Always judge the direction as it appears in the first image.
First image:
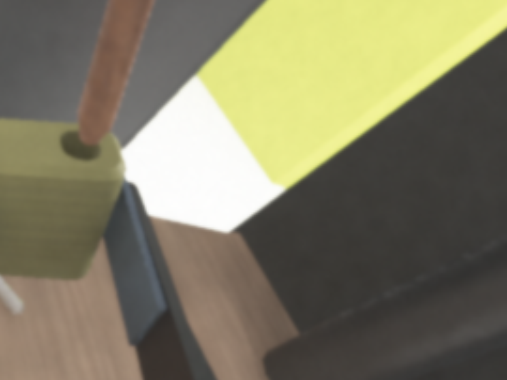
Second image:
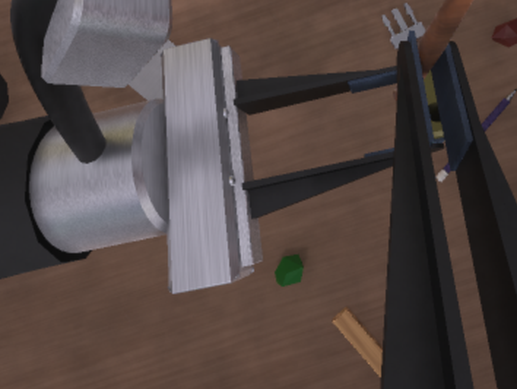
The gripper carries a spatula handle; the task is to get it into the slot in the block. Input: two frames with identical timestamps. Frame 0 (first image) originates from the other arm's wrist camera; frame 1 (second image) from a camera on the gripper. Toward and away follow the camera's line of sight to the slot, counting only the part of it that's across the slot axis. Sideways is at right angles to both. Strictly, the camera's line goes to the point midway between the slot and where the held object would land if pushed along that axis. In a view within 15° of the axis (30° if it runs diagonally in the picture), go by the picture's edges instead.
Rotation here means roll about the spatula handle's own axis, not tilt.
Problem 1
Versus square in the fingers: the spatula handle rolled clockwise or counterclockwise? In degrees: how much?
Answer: Counterclockwise, 8°
